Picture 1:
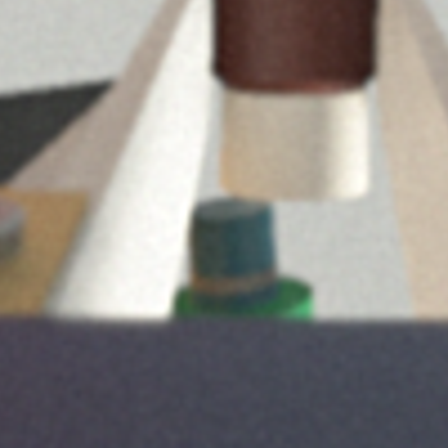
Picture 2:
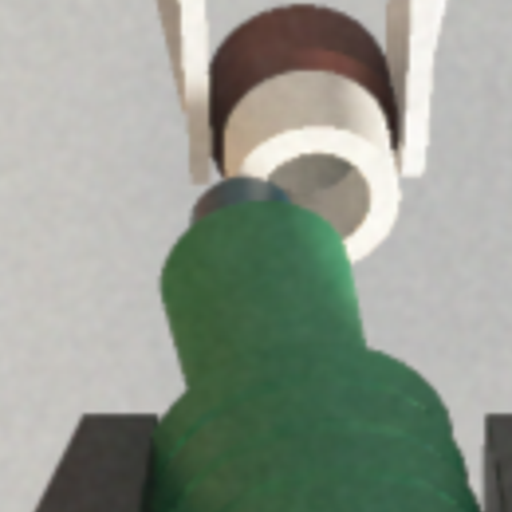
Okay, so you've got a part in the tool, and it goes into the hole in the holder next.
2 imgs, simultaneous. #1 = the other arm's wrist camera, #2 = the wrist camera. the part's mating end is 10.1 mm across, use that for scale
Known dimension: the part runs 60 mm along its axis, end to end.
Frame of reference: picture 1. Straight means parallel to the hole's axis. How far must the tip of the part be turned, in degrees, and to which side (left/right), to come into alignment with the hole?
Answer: 5 degrees, right
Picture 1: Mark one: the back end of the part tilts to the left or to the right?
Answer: right
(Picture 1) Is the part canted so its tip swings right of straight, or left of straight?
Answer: Left
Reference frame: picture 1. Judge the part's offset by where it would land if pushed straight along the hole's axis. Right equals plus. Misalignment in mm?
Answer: -7.2 mm
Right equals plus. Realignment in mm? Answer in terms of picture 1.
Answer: 7.2 mm
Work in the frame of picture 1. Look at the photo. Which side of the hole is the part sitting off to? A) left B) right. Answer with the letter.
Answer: A
